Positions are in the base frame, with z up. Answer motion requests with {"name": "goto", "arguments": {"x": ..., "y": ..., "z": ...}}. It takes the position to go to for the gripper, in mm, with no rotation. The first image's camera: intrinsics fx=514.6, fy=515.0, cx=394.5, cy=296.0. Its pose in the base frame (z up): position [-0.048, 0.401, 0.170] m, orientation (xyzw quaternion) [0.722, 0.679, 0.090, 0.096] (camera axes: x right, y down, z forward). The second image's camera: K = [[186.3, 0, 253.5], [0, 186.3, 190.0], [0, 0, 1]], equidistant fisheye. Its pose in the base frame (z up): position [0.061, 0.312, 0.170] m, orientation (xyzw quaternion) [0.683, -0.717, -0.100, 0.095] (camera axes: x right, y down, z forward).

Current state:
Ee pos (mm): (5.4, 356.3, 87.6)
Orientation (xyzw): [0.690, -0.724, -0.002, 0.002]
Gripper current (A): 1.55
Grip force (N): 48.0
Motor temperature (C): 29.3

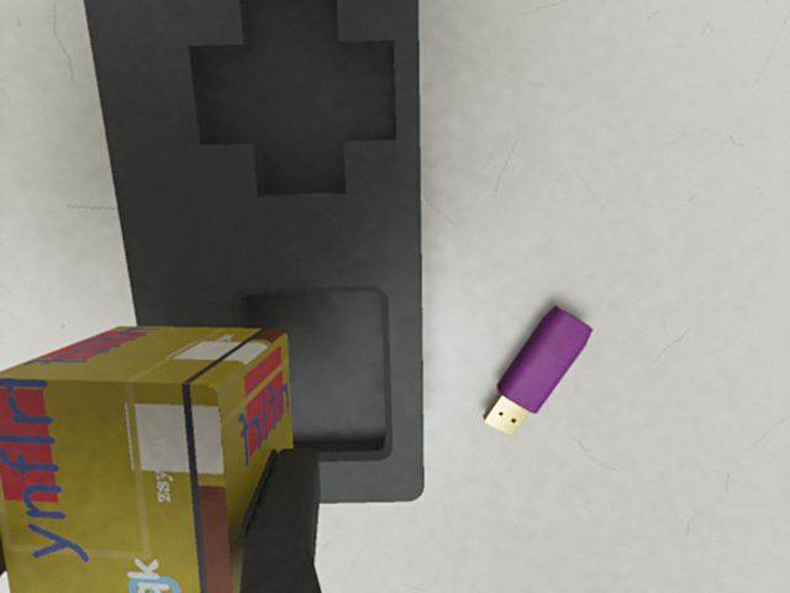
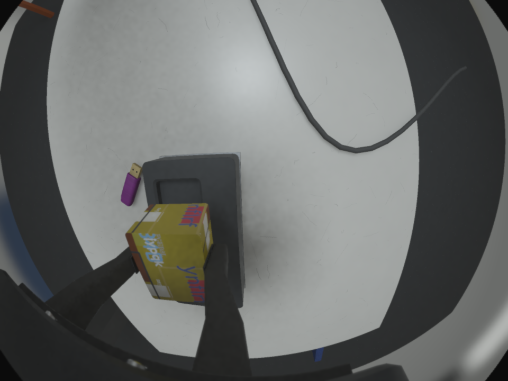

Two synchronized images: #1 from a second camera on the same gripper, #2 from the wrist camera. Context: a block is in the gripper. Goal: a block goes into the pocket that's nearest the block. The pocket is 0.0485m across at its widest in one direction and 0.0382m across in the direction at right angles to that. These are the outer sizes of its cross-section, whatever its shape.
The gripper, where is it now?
(5.4, 356.3, 87.6)

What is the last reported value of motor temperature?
29.3 C

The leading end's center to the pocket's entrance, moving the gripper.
{"name": "goto", "arguments": {"x": 9.8, "y": 372.9, "z": 51.0}}
